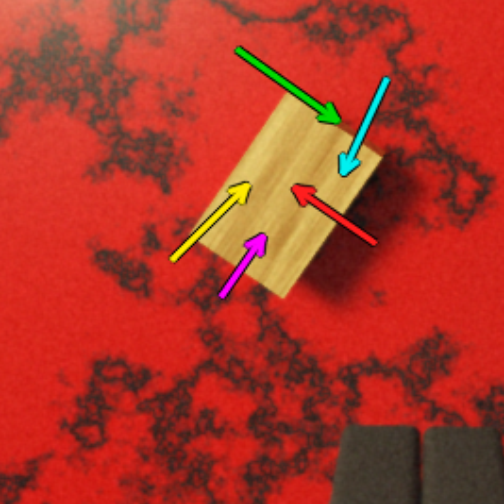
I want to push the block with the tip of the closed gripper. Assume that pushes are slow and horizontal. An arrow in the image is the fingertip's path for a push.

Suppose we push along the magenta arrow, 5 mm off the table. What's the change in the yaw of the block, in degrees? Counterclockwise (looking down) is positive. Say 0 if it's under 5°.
0
